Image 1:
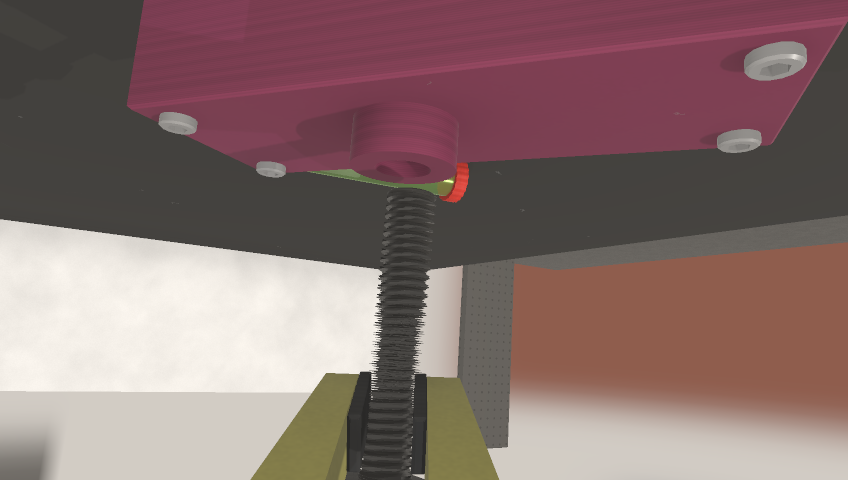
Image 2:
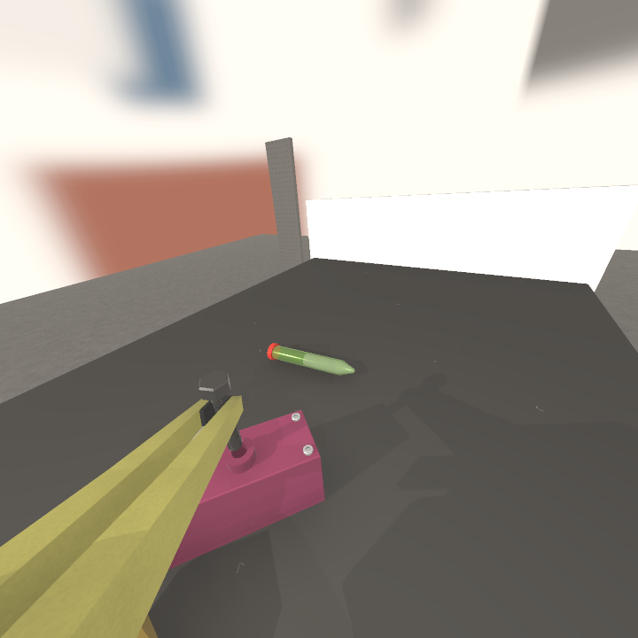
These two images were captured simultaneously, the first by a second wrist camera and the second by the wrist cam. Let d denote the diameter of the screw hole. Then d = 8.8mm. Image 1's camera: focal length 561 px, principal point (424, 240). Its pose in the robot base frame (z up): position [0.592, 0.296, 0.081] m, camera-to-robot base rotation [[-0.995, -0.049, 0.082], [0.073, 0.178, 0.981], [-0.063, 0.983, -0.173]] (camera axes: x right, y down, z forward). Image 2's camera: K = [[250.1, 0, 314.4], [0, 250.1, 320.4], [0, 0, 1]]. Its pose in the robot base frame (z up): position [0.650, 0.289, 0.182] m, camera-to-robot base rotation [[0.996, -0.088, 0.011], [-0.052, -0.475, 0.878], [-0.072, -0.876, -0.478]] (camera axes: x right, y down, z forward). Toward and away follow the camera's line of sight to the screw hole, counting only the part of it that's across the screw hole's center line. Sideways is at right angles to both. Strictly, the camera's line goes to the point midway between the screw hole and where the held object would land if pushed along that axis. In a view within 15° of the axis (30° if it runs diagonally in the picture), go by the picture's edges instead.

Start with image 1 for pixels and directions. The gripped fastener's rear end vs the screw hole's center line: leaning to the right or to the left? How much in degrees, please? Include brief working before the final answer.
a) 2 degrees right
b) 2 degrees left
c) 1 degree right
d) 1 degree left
Tip at (412, 194)
30 mm back along its center line: (392, 392)
If it were straight, that would be at (398, 392)
The difference has a component of 5.6 px to the left
At about 6.85 px/mm, that's 5.6 / 6.85 = 0.8 mm
Its rear end leans asin(0.8 / 30) = 2° that way, so its tip points to the right
Answer: b
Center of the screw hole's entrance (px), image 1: (402, 169)
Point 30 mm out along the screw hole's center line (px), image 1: (388, 366)
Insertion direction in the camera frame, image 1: [0.06, -0.98, 0.17]
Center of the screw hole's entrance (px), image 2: (239, 450)
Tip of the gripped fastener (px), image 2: (235, 444)
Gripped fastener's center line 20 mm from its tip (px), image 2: (227, 421)
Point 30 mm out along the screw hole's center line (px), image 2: (226, 413)
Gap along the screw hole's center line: 3.7 mm
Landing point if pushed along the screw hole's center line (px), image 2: (236, 448)
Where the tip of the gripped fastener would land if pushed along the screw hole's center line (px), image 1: (413, 171)

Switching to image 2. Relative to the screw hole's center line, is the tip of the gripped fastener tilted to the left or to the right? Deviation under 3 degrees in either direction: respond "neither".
neither

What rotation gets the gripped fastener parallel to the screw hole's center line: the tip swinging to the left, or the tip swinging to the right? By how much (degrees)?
0 degrees
